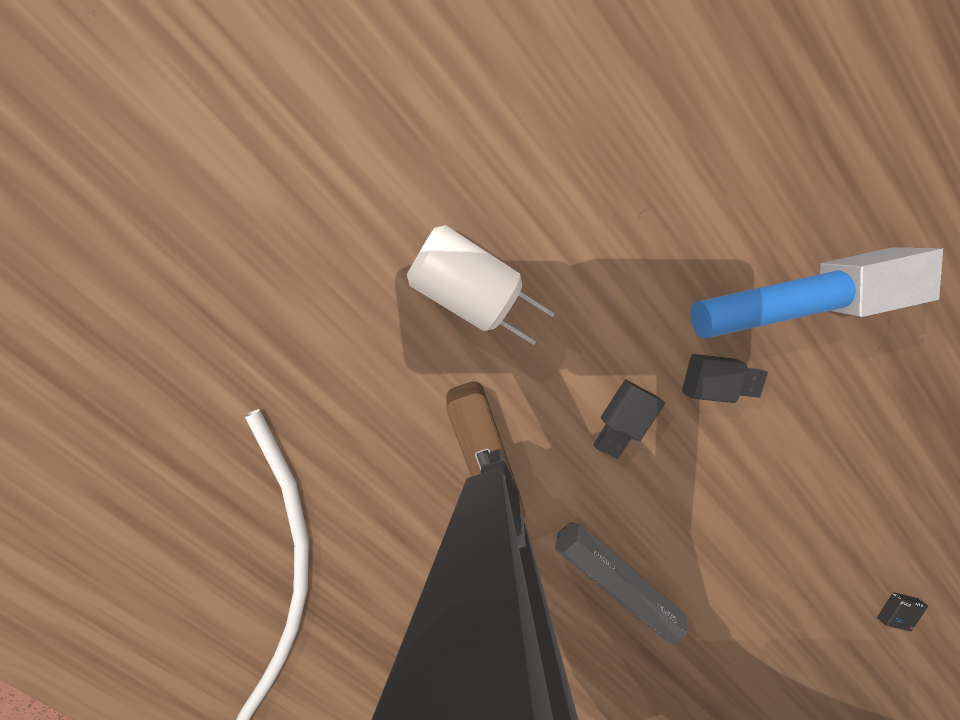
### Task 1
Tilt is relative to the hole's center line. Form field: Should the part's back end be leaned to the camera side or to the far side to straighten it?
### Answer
The back end should be leaned 6.4° to the camera side.
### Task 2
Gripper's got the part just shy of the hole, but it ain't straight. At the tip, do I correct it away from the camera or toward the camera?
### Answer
Away
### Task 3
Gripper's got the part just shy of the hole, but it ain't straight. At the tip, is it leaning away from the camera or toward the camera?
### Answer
Toward
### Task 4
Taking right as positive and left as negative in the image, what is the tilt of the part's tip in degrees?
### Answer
7.2°
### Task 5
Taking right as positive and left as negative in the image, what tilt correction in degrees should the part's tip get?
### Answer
-7.2°
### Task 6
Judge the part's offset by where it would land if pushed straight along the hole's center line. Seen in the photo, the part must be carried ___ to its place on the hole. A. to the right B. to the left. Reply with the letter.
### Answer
B
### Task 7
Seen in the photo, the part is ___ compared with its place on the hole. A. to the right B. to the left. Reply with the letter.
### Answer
A
